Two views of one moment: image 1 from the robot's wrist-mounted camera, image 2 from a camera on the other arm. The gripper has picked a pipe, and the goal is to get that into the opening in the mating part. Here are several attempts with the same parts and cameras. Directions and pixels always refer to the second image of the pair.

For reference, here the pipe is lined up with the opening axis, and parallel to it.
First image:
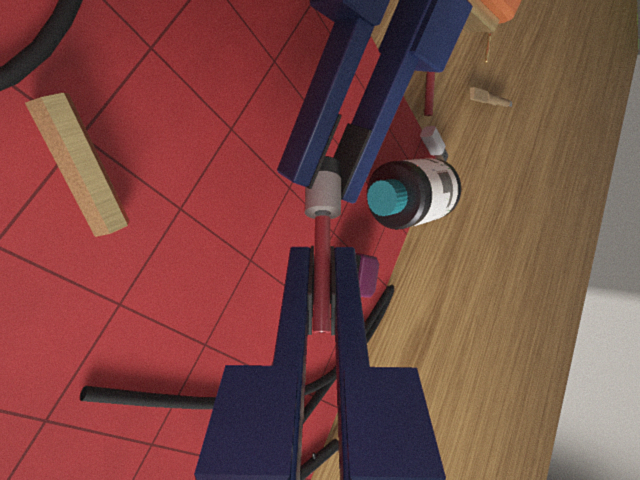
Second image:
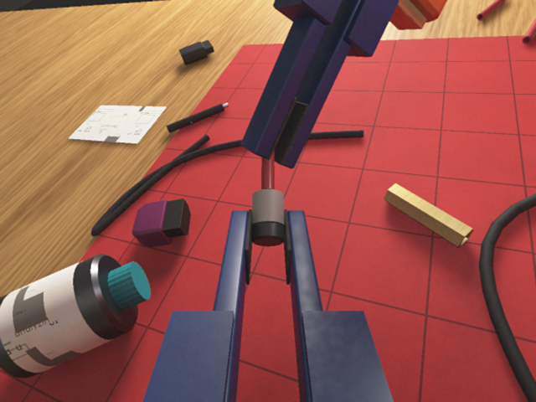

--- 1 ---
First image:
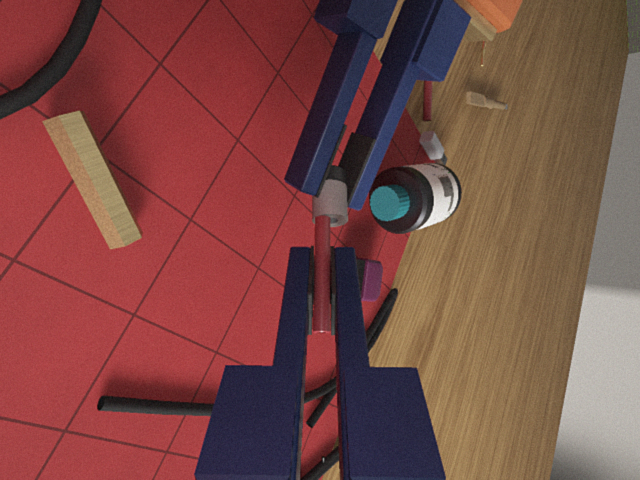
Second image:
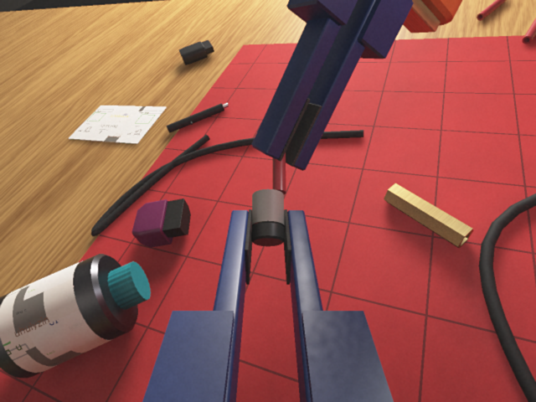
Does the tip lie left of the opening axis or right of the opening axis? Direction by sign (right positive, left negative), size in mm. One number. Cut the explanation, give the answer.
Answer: 6
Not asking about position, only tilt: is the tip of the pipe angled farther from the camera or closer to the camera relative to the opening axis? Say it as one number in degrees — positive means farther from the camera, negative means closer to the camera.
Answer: -1
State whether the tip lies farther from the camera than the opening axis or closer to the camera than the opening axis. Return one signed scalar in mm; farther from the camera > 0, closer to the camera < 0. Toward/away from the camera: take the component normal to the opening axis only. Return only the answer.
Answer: -2
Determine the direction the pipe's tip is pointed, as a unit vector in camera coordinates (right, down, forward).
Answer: [-0.01, 0.91, -0.42]
